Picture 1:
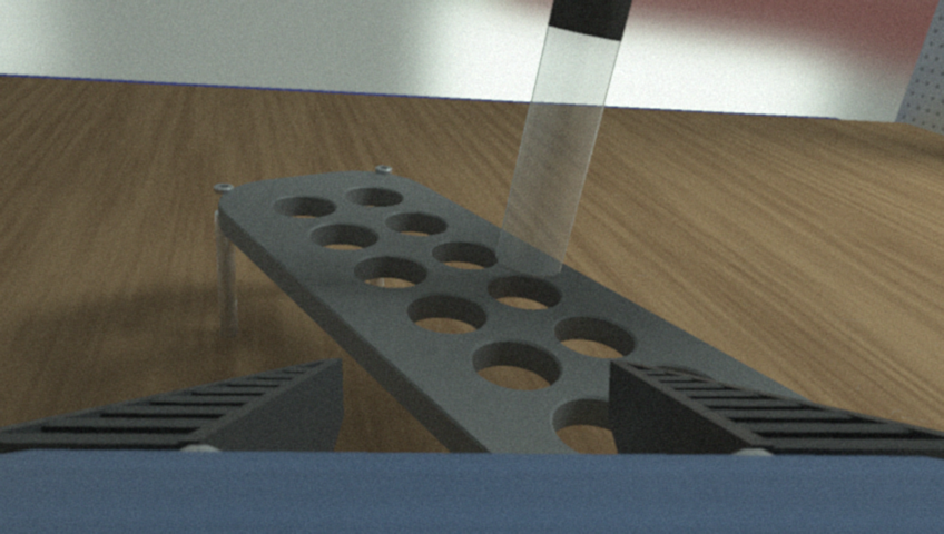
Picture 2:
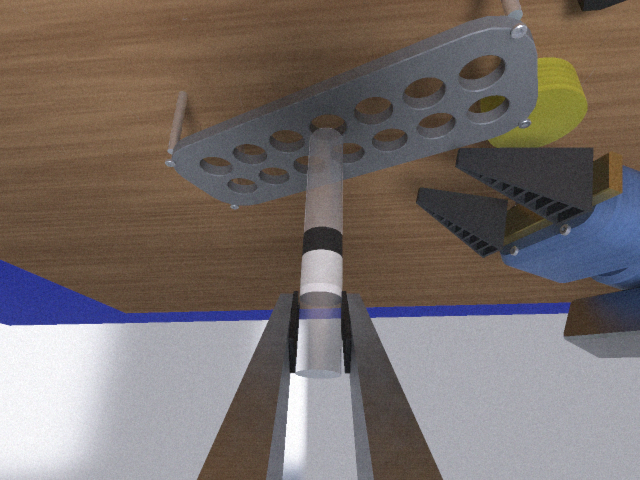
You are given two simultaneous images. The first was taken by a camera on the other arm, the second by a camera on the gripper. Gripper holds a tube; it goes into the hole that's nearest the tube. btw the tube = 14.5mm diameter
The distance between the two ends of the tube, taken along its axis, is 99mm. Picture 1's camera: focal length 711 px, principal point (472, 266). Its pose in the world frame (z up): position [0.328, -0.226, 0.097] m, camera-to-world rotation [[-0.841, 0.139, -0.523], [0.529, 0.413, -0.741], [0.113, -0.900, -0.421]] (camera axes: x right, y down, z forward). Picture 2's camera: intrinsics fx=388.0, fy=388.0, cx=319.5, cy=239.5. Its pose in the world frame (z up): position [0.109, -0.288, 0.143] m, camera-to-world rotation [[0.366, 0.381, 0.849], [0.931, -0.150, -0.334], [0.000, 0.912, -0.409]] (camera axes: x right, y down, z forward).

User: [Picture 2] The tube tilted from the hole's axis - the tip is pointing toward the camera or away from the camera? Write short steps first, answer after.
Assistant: If it were straight, the tube would be seen about 51° from end-on
It's seen about 46° from end-on
Its rear end leans 51 - 46 = 5° toward the camera, so its tip points away from the camera
Final answer: away
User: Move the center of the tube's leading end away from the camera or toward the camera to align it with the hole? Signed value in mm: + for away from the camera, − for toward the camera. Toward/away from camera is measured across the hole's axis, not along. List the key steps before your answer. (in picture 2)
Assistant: Picture 2: tip at (326, 138), hole at (328, 128)
Picture 1: tip at (527, 265), hole at (524, 290)
Let g be the gap along the axis, d the offset away from picture 2's camera, and s the offset to the right in picture 2
s ≈ -0.7 mm
In picture 2 it looks 4.4 mm out along the axis: 0.76 g + 0.65 d = 4.4
In picture 1 it looks -0.2 mm across the axis (right is positive): -0.94 d + 0.34 s = -0.2
Solving: g = 5.8 mm, d = 0.0 mm
Final answer: 0.0
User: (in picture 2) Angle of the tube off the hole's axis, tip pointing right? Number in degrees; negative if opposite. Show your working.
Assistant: Tip at (326, 138)
50 mm back along its center line: (322, 238)
If it were straight, that would be at (327, 243)
The difference has a component of 4.3 px left
At about 2.65 px/mm, that's 4.3 / 2.65 = 1.6 mm
Its rear end leans asin(1.6 / 50) = 2° that way, so its tip points right
Final answer: +2
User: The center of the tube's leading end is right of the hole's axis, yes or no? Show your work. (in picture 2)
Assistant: Tip at (326, 138), hole at (328, 128)
Gap along the axis ≈ 5.8 mm
Pushed straight in, it lands at (326, 128)
Its miss has a component of 1.6 px left
Scale that way ≈ 2.27 px/mm
Offset = 1.6 / 2.27 = 0.7 mm
Final answer: no
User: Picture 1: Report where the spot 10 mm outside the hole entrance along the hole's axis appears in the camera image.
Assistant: (530, 249)
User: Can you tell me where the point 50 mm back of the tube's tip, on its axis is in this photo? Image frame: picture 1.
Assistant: (585, 29)
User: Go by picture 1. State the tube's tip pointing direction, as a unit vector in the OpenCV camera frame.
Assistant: [-0.19, 0.91, 0.37]
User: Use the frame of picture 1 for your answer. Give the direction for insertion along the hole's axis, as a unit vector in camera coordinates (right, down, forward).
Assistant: [-0.11, 0.90, 0.42]
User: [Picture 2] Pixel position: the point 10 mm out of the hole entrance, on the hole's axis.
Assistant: (328, 146)
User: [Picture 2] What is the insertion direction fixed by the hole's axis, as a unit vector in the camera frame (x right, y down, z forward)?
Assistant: [0.00, -0.91, 0.41]
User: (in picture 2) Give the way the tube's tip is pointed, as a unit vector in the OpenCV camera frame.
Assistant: [0.03, -0.87, 0.49]
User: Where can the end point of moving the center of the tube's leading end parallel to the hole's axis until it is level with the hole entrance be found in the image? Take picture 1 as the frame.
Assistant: (523, 289)
